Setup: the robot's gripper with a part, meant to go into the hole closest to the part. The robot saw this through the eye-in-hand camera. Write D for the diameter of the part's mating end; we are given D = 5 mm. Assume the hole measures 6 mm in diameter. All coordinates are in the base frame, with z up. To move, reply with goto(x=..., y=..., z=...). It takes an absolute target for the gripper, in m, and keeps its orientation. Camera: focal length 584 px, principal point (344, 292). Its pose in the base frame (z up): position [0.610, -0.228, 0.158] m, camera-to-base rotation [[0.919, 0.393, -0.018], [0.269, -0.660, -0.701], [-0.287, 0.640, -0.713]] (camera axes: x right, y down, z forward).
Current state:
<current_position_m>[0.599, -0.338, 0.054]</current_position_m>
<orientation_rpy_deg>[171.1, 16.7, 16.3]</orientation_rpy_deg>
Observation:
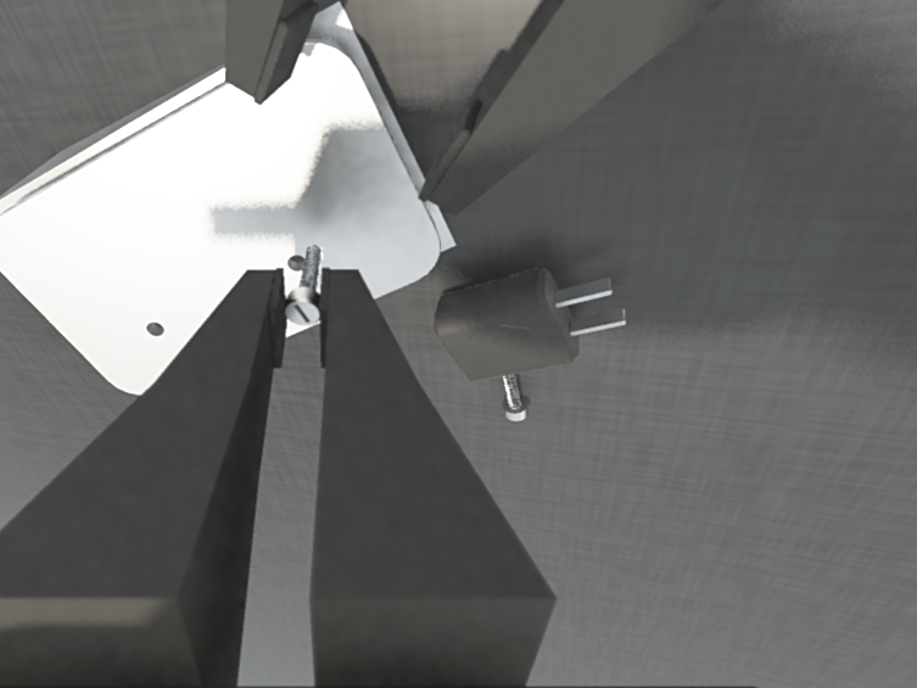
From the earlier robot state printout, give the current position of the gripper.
[0.599, -0.338, 0.054]

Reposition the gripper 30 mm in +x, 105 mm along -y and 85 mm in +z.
goto(x=0.629, y=-0.443, z=0.139)
